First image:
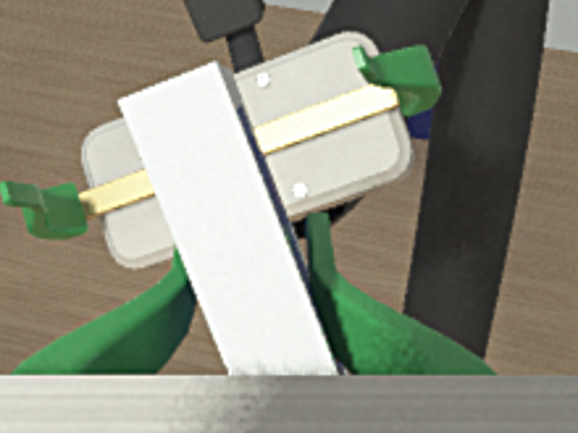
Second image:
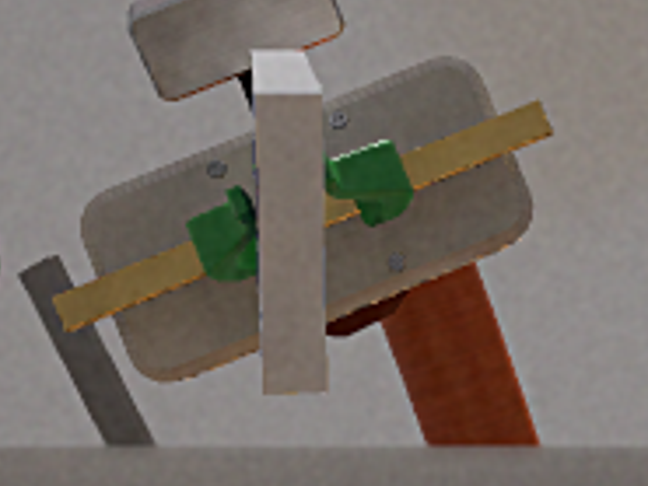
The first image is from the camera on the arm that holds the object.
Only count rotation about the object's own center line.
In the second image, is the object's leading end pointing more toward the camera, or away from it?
toward

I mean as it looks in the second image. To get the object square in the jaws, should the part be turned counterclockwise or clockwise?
counterclockwise

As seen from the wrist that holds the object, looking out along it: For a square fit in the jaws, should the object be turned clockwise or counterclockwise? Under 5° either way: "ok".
clockwise
